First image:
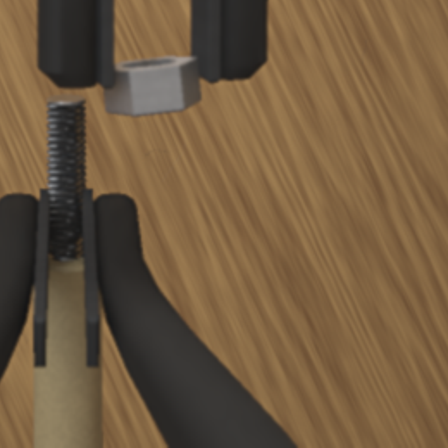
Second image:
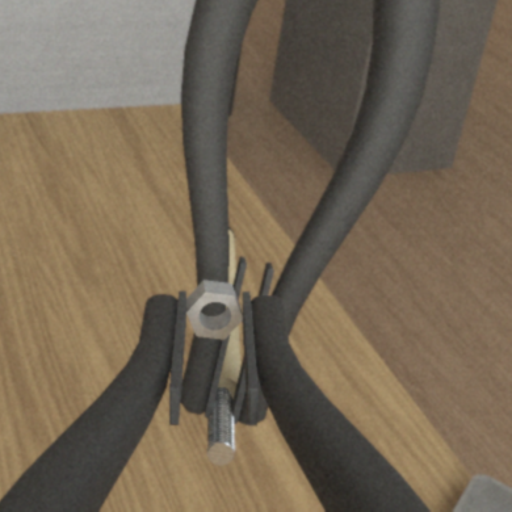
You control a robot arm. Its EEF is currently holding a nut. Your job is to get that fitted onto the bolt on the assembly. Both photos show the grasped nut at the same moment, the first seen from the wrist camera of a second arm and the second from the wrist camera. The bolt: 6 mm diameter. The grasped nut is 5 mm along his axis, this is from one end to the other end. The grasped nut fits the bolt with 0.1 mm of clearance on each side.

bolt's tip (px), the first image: [66, 98]
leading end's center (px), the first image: [154, 108]
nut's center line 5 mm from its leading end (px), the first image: [149, 64]
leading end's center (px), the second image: [212, 302]
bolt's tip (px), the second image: [220, 454]
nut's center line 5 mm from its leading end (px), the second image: [215, 315]
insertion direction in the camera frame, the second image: [0.01, -0.24, 0.97]
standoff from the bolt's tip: 6.8 mm
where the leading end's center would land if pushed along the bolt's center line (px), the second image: [213, 288]
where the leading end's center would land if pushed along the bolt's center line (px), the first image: [154, 166]
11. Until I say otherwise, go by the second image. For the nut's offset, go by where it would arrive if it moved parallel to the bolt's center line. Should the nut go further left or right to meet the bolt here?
right
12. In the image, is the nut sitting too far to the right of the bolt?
No
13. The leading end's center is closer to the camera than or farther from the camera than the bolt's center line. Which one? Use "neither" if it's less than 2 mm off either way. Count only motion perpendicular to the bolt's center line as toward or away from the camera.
closer
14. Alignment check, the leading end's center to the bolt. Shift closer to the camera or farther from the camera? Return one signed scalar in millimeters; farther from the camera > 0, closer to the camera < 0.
38.0
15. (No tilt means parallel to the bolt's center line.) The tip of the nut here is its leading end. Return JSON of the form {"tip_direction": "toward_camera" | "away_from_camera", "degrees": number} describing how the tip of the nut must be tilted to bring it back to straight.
{"tip_direction": "away_from_camera", "degrees": 5.2}
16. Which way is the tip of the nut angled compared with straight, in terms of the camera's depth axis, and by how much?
Toward the camera, 5.2°
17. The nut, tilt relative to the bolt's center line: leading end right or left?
left
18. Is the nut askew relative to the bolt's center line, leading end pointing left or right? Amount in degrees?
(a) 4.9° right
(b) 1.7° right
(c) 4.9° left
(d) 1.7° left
c
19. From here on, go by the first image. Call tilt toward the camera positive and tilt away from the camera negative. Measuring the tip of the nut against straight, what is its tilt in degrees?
+3.8°
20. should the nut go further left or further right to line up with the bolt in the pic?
further left
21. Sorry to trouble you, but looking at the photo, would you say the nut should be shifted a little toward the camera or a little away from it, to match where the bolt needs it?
away
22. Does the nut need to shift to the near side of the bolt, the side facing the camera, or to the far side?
far
